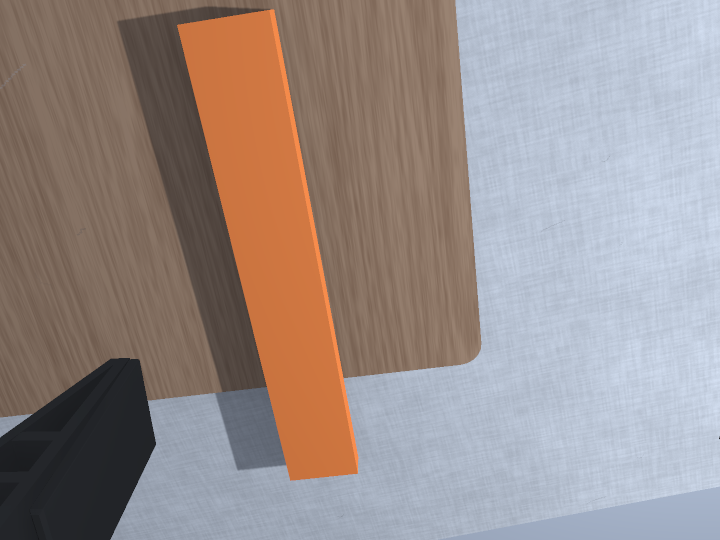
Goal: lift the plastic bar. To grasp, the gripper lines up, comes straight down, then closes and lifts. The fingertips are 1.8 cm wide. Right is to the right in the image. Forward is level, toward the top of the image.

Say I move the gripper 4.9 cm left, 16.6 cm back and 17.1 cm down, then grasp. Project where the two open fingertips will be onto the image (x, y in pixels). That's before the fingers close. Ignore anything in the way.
(205, 467) and (388, 465)

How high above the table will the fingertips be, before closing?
0.6 cm

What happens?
It's held firmly, and lifts cleanly.

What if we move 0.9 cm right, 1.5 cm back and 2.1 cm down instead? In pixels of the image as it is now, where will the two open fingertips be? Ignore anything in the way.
(234, 403) and (701, 397)

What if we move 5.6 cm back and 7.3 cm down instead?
(248, 410) and (561, 407)
